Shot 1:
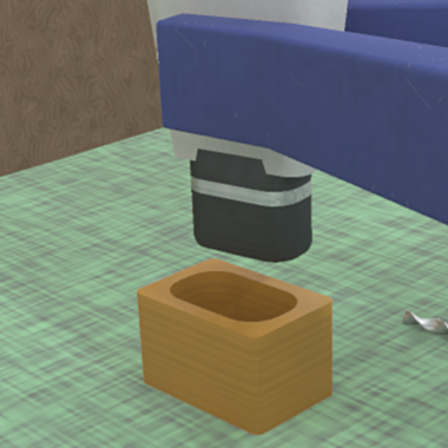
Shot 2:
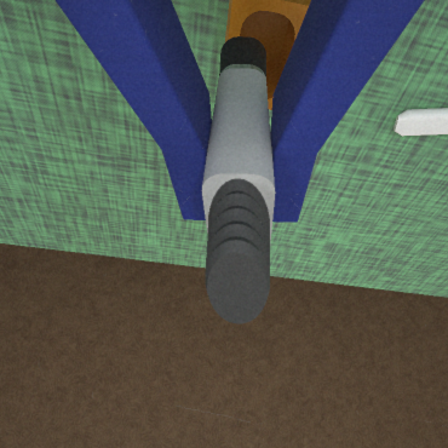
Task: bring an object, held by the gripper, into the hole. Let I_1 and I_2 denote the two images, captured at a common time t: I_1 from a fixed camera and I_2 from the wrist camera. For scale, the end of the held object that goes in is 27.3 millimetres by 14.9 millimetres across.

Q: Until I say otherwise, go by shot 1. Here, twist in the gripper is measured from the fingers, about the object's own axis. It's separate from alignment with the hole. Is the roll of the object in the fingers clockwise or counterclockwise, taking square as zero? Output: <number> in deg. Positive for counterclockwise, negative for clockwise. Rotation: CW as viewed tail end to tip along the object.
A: 0
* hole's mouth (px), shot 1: (232,295)
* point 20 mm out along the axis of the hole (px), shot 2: (262,101)
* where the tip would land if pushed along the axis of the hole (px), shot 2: (244,55)
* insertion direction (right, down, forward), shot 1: [0.06, 0.91, 0.41]
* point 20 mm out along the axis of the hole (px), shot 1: (229,211)
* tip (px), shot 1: (252,244)
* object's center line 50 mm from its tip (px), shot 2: (240,195)

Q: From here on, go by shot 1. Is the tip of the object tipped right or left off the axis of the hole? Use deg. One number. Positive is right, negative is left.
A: 0
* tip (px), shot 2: (243,76)
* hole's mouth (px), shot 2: (263,59)
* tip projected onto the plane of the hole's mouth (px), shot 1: (253,285)

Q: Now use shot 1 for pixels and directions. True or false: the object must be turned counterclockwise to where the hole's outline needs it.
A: False

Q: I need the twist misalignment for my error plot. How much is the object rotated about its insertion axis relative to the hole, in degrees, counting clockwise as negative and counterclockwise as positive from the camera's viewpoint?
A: 9°

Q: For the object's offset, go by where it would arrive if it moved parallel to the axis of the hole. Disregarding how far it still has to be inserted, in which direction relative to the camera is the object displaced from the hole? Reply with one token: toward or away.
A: away

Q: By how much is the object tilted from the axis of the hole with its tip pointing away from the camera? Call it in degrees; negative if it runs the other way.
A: 0
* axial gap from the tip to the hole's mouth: 10 mm

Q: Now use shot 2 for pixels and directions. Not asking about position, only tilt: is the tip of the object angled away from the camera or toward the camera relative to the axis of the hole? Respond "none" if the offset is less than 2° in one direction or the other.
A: none
